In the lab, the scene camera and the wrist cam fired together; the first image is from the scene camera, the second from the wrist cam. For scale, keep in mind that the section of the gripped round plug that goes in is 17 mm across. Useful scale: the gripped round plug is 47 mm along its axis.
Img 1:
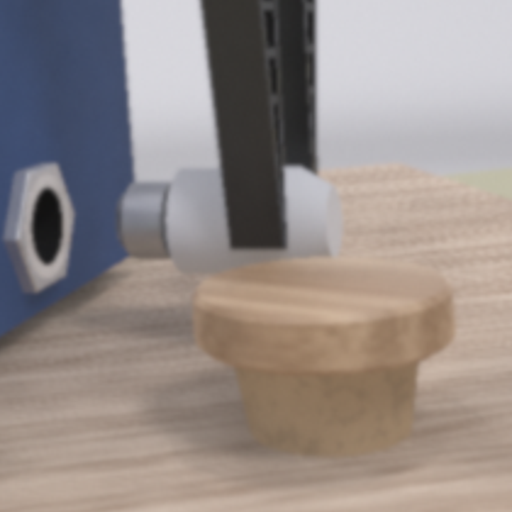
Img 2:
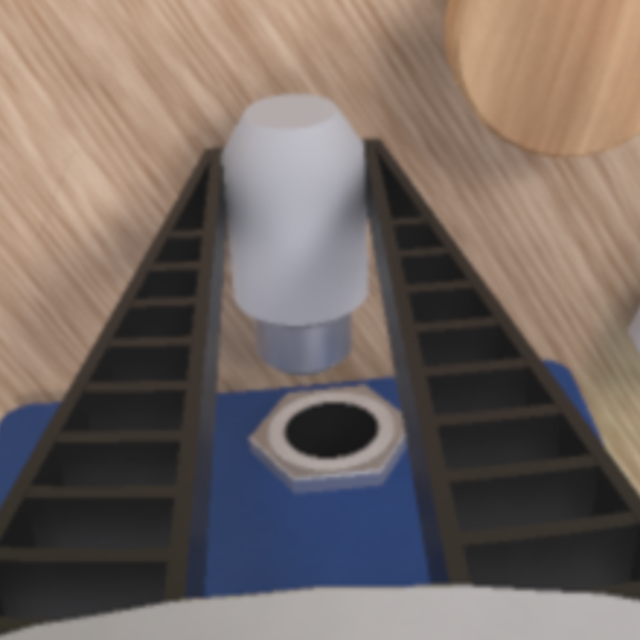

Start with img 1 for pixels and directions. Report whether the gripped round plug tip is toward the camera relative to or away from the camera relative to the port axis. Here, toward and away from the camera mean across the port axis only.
away
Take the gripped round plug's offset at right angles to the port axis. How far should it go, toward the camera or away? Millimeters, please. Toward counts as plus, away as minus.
+3.6 mm
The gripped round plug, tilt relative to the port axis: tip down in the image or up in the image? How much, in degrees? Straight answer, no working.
1 deg up
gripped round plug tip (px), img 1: (125, 219)
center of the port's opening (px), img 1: (47, 225)
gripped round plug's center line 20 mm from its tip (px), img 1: (211, 220)
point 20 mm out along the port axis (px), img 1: (130, 225)
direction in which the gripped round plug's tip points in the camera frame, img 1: [-0.92, 0.06, 0.39]
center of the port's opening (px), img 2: (331, 429)
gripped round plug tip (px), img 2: (304, 356)
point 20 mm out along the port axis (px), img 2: (324, 341)
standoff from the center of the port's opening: 17.6 mm
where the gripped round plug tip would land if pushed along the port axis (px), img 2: (311, 433)
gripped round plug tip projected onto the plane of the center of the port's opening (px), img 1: (54, 220)
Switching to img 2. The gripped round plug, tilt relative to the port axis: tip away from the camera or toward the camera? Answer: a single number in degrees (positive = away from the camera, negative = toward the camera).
-1
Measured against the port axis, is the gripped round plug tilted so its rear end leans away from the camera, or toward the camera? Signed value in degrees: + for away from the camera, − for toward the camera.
1
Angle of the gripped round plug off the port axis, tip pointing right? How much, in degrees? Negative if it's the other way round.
-1
